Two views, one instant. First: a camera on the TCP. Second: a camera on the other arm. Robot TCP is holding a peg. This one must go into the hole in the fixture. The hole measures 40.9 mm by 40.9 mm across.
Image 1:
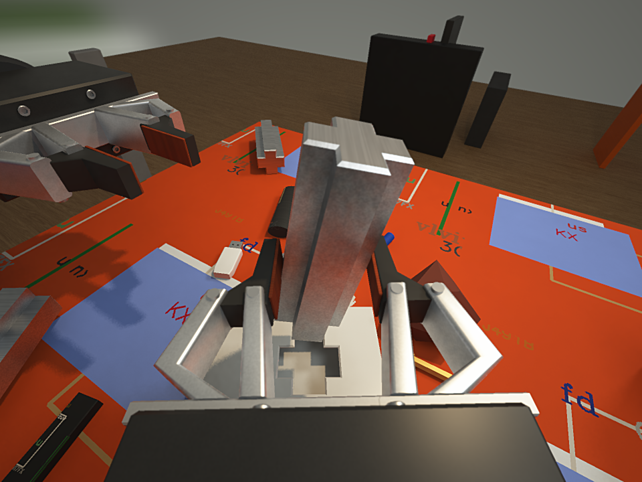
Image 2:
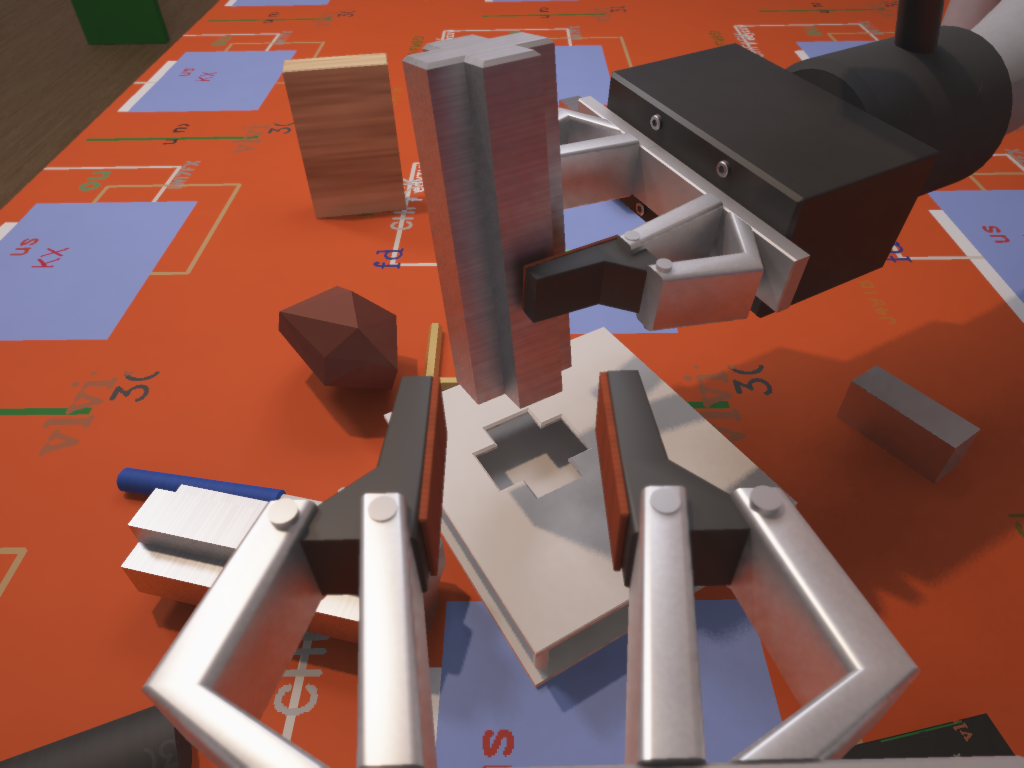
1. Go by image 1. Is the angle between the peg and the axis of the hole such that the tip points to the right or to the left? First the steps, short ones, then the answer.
Tip at (307, 312)
50 mm back along its center line: (324, 253)
If it were straight, that would be at (308, 252)
The difference has a component of 16.1 px to the right
At about 2.15 px/mm, that's 16.1 / 2.15 = 7.5 mm
Its top leans asin(7.5 / 50) = 9° that way, so its tip points to the left
So: left
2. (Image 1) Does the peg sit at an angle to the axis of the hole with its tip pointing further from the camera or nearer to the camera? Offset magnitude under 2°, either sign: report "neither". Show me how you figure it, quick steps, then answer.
Tip at (307, 312)
50 mm back along its center line: (324, 253)
If it were straight, that would be at (308, 252)
The difference has a component of 0.4 px further from the camera
At about 1.55 px/mm, that's 0.4 / 1.55 = 0.3 mm
Its top leans asin(0.3 / 50) = 0° that way
So: neither
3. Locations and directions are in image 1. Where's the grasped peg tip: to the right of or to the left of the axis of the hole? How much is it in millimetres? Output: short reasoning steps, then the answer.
Tip at (307, 312), hole at (309, 361)
Gap along the axis ≈ 45.7 mm
Pushed straight in, it lands at (306, 348)
Its miss has a component of 3.2 px to the left
Scale that way ≈ 1.47 px/mm
Offset = 3.2 / 1.47 = 2.2 mm
So: left, 2.2 mm
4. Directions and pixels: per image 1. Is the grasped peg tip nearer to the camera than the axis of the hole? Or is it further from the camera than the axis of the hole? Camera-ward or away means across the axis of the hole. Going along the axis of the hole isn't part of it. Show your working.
Image 1: tip at (307, 312), hole at (309, 361)
Image 2: tip at (514, 376), hole at (532, 450)
Let g be the gap along the axis, d the offset away from image 1's camera, and s the offset to the right in image 1
s ≈ -2.2 mm
In image 1 it looks 26.2 mm out along the axis: 0.4 g + 0.92 d + 0.01 s = 26.2
In image 2 it looks 25.6 mm out along the axis: 0.66 g - 0.38 d + 0.65 s = 25.6
Solving: g = 45.9 mm, d = 8.6 mm
So: further
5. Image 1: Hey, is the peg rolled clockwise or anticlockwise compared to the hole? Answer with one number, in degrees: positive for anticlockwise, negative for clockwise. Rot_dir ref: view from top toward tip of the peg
-1
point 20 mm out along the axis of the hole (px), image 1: (309, 347)
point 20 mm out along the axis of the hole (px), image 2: (532, 415)
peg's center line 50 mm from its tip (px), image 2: (499, 243)
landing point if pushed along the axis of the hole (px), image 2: (516, 462)
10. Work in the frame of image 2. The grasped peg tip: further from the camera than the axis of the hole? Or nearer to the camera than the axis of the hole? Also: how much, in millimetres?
nearer, 6.1 mm
